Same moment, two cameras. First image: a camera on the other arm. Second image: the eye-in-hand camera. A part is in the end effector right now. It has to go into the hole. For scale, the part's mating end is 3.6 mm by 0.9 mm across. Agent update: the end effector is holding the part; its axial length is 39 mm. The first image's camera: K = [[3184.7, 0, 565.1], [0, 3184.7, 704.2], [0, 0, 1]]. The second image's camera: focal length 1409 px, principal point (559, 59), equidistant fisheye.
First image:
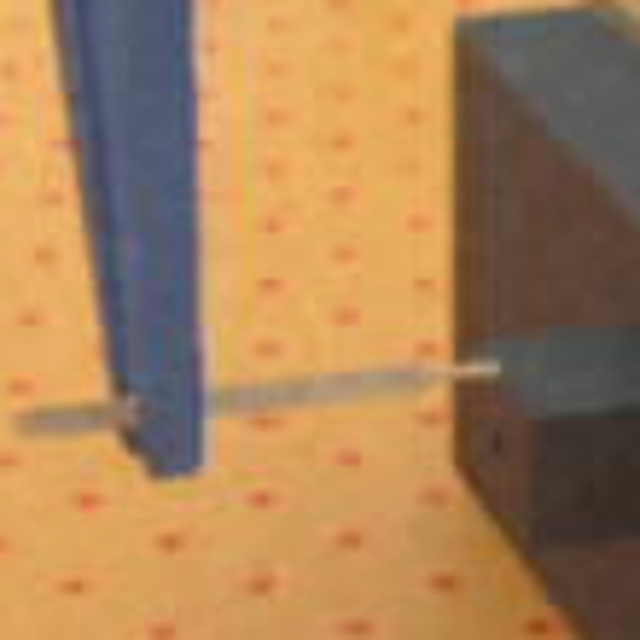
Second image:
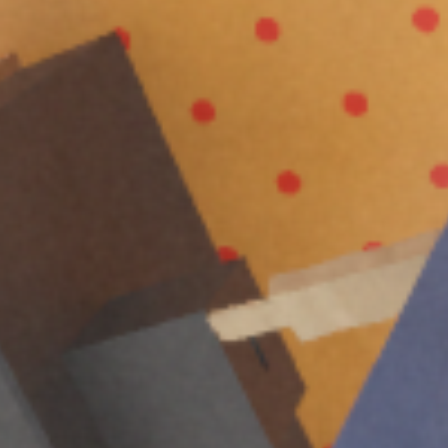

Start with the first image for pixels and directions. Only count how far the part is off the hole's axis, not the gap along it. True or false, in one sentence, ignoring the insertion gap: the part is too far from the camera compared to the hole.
False, it is not too far from the camera.
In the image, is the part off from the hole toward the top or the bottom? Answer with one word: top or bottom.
top
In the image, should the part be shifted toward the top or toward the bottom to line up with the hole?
Toward the bottom
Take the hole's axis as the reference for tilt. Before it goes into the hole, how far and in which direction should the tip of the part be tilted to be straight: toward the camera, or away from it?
2° away from the camera
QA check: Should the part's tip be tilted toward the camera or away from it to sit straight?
The tip should be tilted 2° away from the camera.
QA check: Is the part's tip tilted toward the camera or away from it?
The tip is tilted 2° toward the camera.
